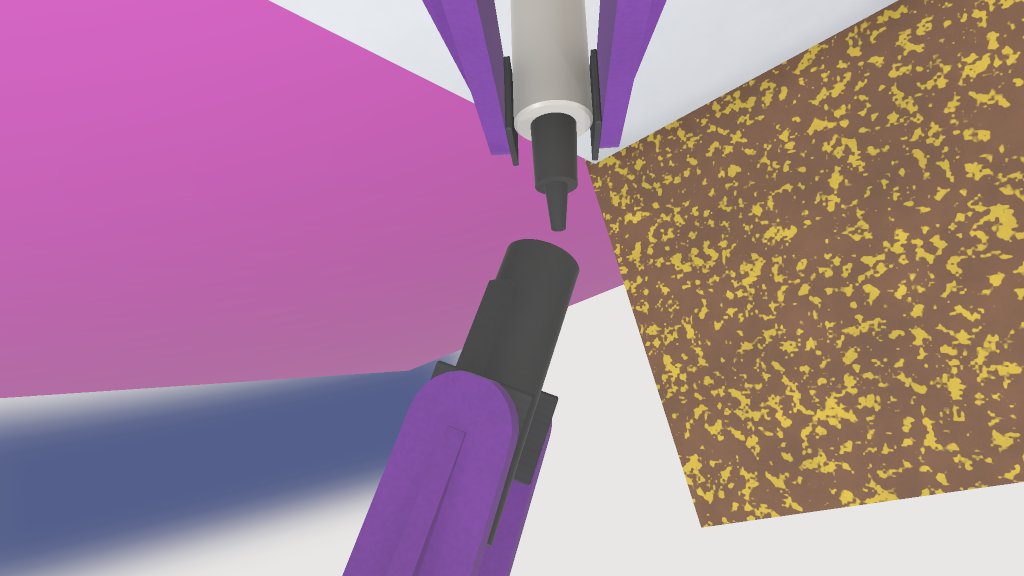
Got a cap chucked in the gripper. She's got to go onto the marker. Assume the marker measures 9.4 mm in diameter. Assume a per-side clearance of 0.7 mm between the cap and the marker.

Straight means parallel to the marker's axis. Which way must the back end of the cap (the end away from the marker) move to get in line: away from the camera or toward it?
Away from the camera
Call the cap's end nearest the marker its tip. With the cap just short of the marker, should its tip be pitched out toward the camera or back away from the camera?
Out toward the camera
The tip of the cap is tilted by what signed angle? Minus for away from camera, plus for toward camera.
-12°
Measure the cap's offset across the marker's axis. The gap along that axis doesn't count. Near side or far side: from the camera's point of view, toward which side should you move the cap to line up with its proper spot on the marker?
Near side
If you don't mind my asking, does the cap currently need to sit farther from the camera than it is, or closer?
closer
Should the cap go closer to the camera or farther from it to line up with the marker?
Closer
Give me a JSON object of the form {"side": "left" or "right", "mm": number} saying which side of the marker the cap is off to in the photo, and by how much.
{"side": "left", "mm": 3}
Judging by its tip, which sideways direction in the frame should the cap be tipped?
Left
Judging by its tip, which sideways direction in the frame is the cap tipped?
Right
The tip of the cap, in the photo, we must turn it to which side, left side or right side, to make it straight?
left
